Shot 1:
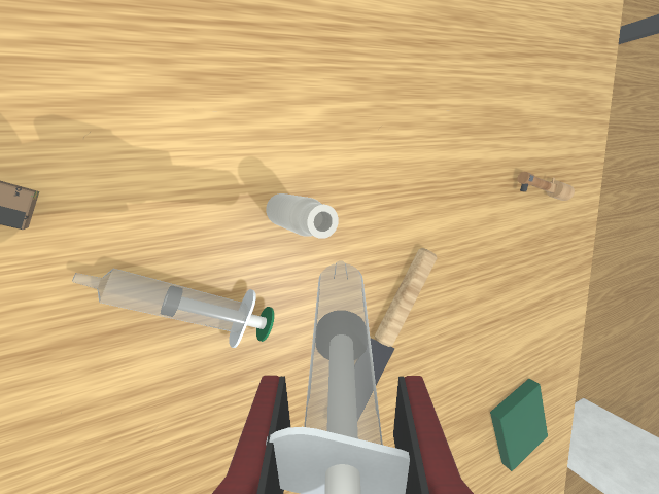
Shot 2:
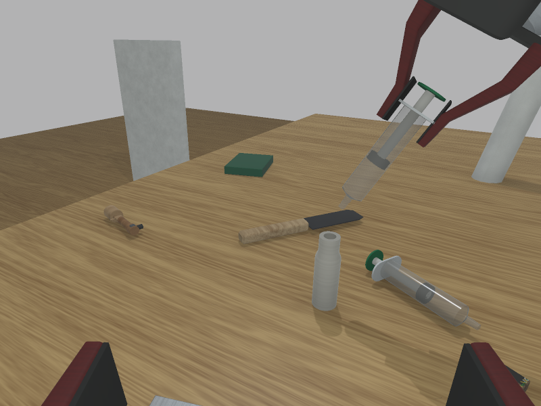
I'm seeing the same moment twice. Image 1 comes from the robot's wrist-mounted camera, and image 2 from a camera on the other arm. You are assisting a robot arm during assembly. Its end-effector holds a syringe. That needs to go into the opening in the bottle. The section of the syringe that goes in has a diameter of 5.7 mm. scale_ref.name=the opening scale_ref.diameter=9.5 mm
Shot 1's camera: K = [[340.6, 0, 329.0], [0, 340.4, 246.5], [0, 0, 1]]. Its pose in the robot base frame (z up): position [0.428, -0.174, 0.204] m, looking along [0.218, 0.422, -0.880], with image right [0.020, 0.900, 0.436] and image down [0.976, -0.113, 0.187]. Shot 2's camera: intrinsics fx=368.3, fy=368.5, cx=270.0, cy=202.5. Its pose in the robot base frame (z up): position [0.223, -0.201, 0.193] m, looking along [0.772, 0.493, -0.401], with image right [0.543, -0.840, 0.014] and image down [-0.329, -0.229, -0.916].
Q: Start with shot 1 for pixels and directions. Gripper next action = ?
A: Swing the syringe's tail end 24 degrees toward the top of the picture and 19 degrees to the far side, pivoting on its tip. Shift the syringe 15.2 mm toward the top of the picture and 7.3 mm to the near side. Then push it straight in.
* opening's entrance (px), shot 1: [323, 221]
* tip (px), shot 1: [340, 265]
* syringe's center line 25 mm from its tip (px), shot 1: [341, 299]
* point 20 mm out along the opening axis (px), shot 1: [343, 227]
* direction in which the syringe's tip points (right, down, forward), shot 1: [0.02, -0.45, 0.89]
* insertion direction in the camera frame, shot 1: [-0.44, -0.19, 0.88]
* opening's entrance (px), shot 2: [329, 236]
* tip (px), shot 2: [341, 207]
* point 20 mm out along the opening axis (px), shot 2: [332, 211]
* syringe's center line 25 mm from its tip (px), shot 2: [361, 181]
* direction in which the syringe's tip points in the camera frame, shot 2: [-0.52, 0.76, 0.38]
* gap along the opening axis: 17.1 mm
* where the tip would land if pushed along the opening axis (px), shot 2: [339, 227]
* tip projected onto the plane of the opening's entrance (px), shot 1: [323, 256]
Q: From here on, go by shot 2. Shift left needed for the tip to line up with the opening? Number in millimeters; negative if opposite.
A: 6.2
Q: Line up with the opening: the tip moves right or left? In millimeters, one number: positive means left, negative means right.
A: 6.2
